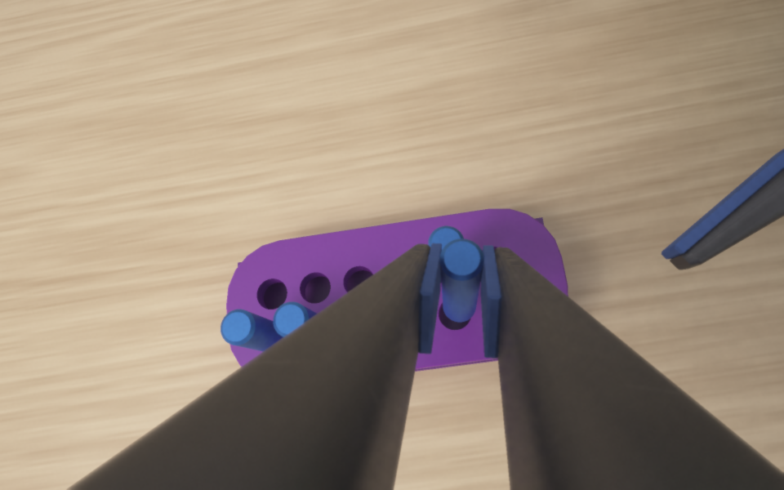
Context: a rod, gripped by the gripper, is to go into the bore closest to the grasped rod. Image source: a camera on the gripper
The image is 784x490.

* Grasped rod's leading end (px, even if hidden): (459, 306)
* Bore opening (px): (454, 313)
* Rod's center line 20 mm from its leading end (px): (460, 287)
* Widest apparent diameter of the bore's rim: 33 px
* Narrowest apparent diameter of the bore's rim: 32 px
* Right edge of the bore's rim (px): (471, 313)
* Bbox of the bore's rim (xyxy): [438, 297, 471, 330]
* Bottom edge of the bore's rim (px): (455, 330)
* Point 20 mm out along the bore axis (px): (454, 303)
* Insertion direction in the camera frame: [0.11, 0.25, 0.96]
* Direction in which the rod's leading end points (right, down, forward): [0.10, 0.33, 0.94]
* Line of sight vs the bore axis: 8°
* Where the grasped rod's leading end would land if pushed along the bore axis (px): (459, 311)
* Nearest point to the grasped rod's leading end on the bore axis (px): (454, 308)
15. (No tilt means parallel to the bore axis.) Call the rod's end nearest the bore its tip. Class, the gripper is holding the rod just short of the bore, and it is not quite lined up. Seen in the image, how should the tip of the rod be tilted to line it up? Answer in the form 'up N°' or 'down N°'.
up 5°
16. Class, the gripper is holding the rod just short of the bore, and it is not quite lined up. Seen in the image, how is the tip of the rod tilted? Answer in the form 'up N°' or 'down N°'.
down 5°
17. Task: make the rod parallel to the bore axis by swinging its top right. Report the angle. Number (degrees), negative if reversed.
0
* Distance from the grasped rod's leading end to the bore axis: 1.4 mm
